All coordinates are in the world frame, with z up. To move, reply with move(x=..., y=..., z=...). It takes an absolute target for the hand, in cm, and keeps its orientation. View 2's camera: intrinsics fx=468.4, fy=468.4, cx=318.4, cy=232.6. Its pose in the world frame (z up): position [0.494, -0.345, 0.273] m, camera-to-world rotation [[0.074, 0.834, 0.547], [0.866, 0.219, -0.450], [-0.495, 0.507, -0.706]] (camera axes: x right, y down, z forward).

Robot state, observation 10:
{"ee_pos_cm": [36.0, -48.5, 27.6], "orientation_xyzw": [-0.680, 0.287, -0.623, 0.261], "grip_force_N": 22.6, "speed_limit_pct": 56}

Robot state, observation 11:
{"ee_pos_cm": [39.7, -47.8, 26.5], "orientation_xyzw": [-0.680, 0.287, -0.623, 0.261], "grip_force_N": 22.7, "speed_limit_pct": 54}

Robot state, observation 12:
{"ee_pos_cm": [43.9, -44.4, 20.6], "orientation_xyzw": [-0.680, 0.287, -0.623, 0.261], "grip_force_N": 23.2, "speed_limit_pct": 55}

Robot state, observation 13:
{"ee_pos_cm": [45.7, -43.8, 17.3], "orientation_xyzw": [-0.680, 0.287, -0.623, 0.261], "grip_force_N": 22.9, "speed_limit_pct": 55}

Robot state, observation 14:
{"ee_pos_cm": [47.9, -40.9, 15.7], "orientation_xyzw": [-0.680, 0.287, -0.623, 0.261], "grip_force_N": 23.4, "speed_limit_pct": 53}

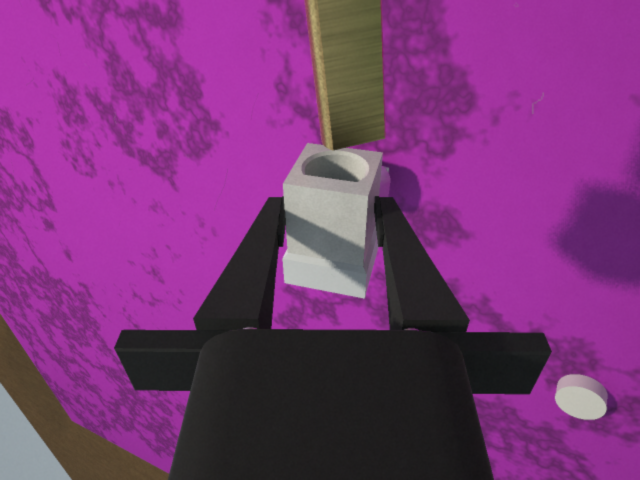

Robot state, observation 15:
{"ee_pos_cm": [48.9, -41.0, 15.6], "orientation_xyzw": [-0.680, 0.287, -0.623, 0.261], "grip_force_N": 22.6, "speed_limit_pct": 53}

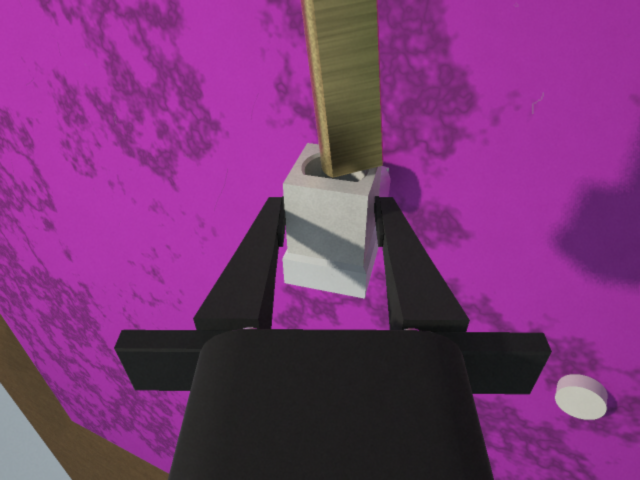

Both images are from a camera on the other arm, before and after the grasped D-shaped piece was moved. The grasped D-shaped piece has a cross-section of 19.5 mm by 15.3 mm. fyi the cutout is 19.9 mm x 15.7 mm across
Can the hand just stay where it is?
move(x=48.9, y=-41.0, z=15.6)
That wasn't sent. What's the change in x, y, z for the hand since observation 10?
[12.9, 7.5, -12.0]
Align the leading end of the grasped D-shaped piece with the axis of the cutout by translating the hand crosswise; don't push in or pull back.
move(x=48.8, y=-41.6, z=15.7)
